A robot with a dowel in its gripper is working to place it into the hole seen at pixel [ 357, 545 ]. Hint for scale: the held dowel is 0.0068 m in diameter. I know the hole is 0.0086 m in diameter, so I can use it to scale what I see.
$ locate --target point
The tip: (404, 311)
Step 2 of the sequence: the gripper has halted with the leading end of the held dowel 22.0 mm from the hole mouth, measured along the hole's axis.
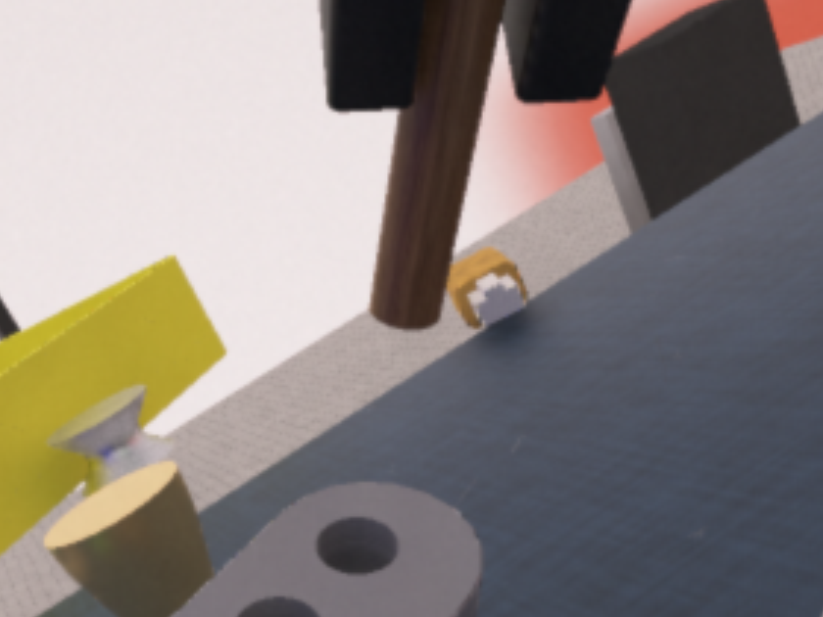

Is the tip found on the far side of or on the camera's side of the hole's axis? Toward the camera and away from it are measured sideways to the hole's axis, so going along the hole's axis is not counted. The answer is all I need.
far side
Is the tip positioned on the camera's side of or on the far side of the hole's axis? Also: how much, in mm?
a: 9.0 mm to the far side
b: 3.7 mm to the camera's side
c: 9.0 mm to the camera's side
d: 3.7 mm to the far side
a
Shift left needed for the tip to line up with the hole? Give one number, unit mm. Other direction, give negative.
+3.8
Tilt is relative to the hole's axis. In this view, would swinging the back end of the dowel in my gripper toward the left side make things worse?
No
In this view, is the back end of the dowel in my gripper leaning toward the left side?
No
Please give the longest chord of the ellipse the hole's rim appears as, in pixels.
83 px
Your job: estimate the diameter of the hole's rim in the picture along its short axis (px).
57 px
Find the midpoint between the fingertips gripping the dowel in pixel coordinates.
(456, 56)
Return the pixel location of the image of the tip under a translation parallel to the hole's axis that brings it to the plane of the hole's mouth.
(395, 489)
